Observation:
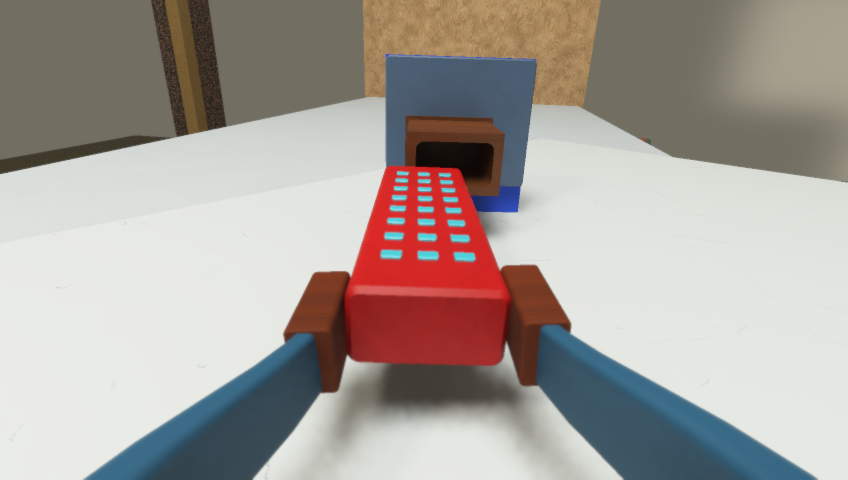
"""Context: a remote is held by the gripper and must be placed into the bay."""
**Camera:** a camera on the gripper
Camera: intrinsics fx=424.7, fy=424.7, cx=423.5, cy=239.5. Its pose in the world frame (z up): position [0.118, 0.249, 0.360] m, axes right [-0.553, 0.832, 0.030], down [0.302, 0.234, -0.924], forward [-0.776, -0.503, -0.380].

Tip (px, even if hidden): [422, 187]
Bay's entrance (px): [454, 164]
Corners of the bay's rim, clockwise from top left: [416, 141], [494, 143], [490, 187], [415, 185]
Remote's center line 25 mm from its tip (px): [422, 203]
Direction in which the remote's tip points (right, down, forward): [-0.01, -0.38, 0.92]
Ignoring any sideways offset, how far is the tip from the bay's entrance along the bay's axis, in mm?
Can't tell exactly from nearly end-on: roughly 0 to 16 mm. A side view would settle it.
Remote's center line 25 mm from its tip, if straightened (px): [422, 203]
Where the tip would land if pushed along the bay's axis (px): [422, 182]
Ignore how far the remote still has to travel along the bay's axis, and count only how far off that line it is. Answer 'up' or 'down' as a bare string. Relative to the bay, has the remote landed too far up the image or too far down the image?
down
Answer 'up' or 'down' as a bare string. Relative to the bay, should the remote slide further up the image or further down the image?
up
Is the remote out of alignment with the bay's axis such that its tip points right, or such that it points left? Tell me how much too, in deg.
0°
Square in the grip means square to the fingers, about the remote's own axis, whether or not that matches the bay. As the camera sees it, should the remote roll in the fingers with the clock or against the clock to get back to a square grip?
against the clock
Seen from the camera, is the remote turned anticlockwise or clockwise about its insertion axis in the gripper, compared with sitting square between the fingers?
Clockwise
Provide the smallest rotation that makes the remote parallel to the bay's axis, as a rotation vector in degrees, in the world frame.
[0, 0, 0]
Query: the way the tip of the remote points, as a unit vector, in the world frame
[-0.83, -0.56, 0.00]
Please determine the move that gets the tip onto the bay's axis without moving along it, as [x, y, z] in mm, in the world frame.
[-8.7, 12.7, 9.3]
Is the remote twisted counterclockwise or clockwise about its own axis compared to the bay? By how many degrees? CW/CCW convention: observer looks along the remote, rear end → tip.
1° clockwise
